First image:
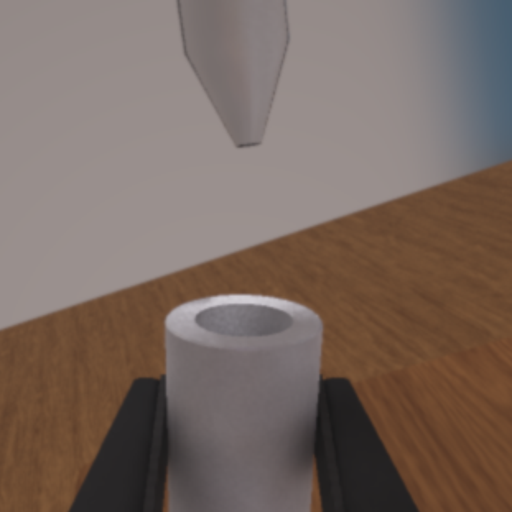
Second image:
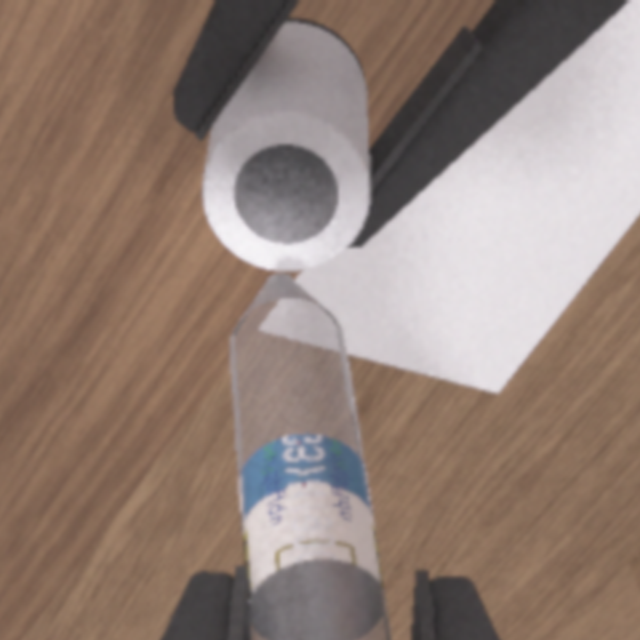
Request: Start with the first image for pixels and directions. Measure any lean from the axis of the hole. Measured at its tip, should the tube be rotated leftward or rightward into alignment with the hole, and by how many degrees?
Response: Leftward, 8°
